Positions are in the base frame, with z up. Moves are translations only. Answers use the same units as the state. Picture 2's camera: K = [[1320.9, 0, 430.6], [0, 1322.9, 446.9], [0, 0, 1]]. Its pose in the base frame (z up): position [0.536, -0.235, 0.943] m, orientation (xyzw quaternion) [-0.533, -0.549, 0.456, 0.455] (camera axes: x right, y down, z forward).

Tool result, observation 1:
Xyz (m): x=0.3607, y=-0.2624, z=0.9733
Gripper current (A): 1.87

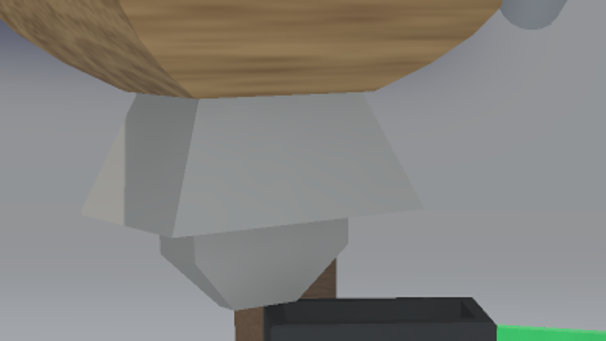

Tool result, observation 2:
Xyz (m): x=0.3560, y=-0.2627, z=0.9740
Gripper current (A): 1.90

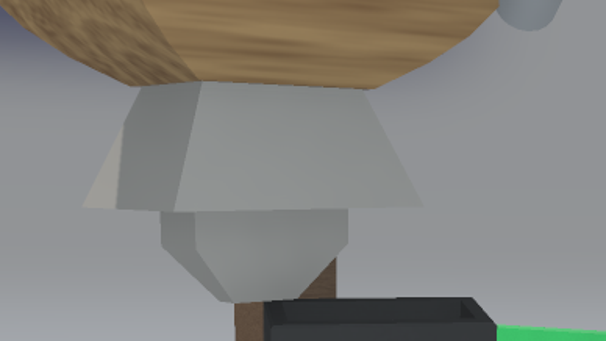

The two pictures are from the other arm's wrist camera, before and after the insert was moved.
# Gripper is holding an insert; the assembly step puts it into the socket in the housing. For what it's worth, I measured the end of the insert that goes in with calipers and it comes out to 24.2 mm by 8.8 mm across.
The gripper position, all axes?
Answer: x=0.3560, y=-0.2627, z=0.9740
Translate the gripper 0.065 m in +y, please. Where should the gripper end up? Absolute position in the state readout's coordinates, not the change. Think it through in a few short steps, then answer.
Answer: Now at x=0.3560, y=-0.2627, z=0.9740
Move by x=0.0000, y=0.0650, z=0.0000
x: 0.3560 + 0.0000 = 0.3560
y: -0.2627 + 0.0650 = -0.1977
z: 0.9740 + 0.0000 = 0.9740
Answer: x=0.3560, y=-0.1977, z=0.9740
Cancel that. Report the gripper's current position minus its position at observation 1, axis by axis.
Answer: x=-0.0047, y=-0.0003, z=0.0007
